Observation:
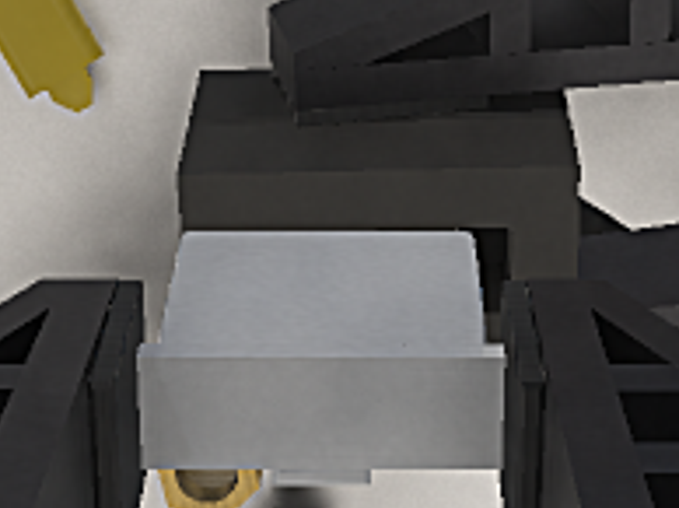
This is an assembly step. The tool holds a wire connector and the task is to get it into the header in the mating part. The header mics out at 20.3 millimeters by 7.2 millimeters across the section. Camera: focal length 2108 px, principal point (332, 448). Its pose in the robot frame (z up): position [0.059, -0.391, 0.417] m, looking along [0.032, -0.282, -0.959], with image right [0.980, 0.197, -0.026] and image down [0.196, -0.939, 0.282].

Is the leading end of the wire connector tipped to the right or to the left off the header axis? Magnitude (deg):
0.4 degrees left
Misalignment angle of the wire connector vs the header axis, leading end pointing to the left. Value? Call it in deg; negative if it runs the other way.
0.4
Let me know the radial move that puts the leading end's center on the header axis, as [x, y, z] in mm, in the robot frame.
[4.8, -5.7, -1.6]
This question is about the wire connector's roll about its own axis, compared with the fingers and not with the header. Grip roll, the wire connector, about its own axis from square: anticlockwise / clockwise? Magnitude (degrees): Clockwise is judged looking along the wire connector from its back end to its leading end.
0.0 degrees
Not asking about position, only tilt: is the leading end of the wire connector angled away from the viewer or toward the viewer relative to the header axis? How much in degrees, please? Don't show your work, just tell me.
4.6 degrees away
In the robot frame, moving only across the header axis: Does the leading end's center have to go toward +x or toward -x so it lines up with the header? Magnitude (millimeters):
4.8 mm +x
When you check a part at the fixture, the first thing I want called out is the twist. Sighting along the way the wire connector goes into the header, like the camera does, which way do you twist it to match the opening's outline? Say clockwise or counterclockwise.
counterclockwise
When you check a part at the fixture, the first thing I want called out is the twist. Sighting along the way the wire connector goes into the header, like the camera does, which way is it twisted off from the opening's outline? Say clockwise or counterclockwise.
clockwise
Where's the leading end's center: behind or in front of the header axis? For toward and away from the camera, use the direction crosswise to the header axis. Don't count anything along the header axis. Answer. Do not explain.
In front
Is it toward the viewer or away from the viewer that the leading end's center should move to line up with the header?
Away
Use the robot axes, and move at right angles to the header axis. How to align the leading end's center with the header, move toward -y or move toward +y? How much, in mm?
5.7 mm -y
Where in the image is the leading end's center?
(327, 276)
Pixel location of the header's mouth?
(380, 273)
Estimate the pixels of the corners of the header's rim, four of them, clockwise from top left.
(244, 233), (514, 227), (513, 313), (249, 318)
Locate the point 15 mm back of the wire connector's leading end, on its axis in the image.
(323, 362)
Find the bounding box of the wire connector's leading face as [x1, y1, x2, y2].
[181, 229, 474, 322]
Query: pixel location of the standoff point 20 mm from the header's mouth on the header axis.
(379, 399)
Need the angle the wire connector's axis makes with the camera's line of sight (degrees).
20.7
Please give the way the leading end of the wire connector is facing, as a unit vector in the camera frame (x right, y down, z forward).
[0.02, -0.43, 0.90]
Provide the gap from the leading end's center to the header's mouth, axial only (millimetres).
14.9
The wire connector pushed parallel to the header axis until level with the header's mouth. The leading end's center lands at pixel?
(332, 191)
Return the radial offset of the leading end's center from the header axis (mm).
7.6
